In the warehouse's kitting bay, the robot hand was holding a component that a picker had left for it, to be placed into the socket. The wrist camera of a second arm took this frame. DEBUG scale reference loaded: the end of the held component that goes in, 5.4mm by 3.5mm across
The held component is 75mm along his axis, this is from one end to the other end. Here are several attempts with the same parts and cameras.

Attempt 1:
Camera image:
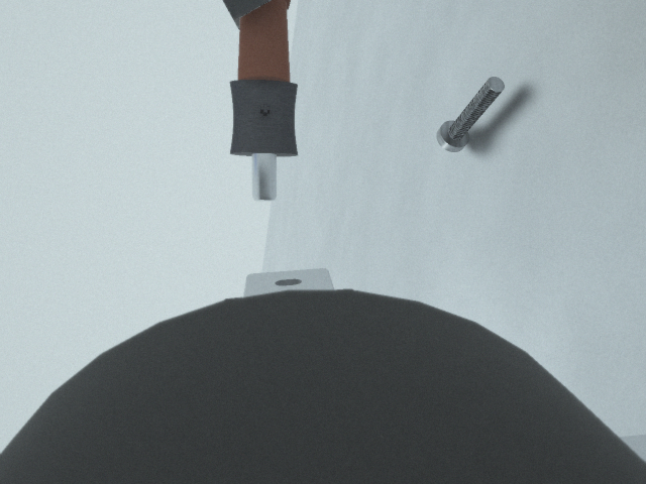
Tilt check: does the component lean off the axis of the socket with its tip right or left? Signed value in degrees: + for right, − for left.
-4
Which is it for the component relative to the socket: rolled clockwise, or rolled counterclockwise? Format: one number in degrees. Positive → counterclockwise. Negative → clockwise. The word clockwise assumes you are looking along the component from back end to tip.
+5

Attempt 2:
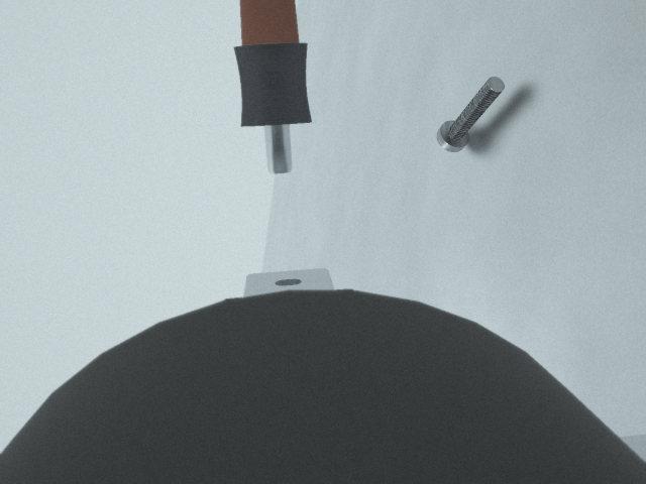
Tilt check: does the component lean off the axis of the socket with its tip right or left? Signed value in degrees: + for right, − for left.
0
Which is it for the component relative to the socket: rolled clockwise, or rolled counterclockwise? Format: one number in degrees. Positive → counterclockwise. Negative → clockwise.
0

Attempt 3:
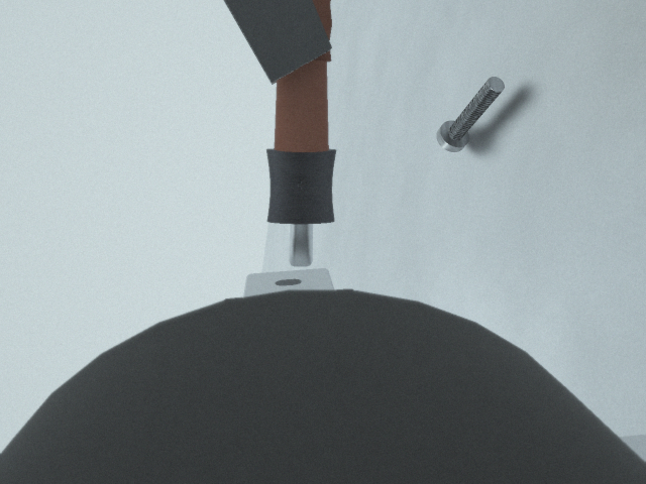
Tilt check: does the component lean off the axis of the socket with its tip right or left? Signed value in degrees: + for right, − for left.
-4
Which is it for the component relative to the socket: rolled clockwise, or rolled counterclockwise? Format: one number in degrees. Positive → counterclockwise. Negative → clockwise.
0
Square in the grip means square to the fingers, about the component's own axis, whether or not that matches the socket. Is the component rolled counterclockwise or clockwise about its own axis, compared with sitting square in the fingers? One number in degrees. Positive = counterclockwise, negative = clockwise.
0

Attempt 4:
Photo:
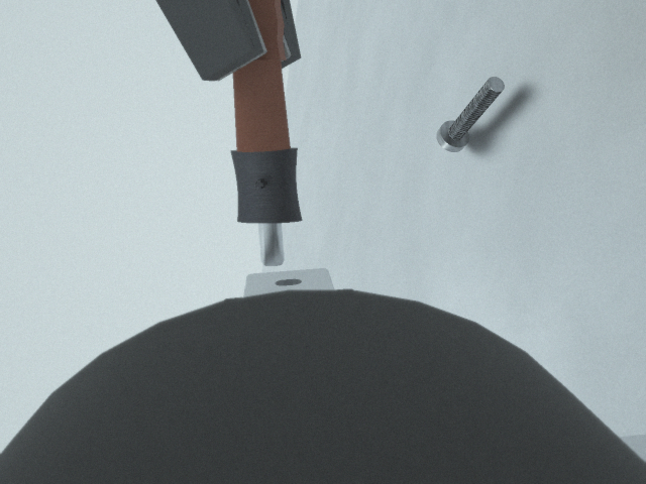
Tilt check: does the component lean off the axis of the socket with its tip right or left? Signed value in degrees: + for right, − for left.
0
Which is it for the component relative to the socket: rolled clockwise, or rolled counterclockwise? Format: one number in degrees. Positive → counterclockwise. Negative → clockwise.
-16
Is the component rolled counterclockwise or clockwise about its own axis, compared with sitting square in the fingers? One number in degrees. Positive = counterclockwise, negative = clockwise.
+16

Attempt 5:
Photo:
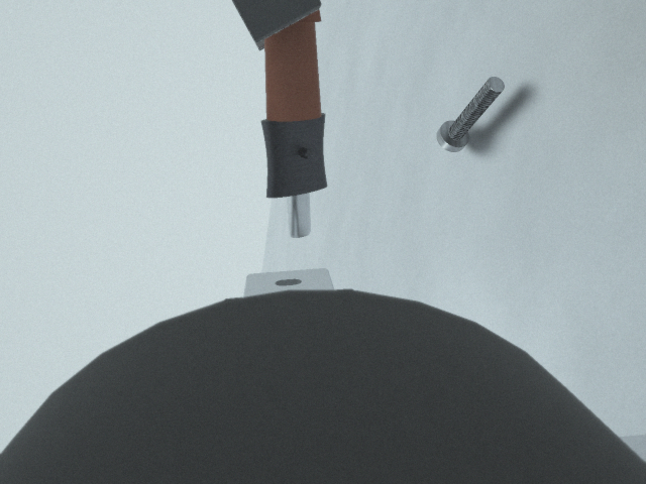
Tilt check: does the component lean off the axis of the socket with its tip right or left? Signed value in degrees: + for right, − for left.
-1
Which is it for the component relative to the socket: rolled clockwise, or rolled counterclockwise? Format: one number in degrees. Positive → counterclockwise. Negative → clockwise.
+28

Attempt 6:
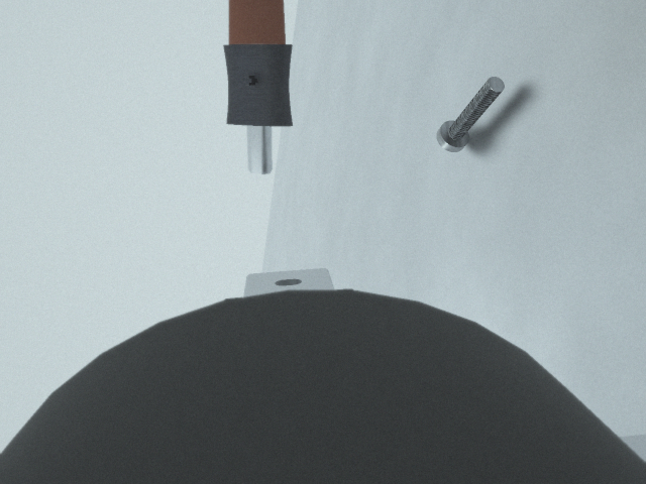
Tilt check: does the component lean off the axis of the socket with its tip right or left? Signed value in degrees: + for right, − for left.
-3
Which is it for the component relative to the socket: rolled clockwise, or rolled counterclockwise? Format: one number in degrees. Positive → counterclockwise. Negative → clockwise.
-22

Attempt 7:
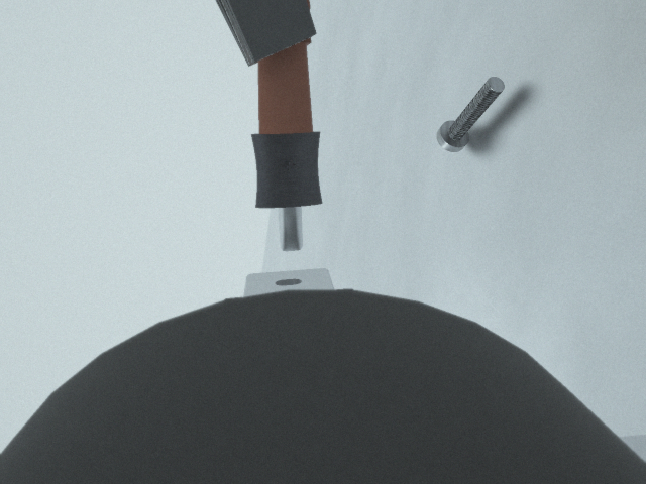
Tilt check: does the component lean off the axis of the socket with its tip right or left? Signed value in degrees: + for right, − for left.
-1
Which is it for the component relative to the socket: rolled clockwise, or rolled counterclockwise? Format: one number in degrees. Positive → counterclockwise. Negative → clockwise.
+7
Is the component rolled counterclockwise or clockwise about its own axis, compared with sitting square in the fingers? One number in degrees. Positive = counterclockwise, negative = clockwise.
0
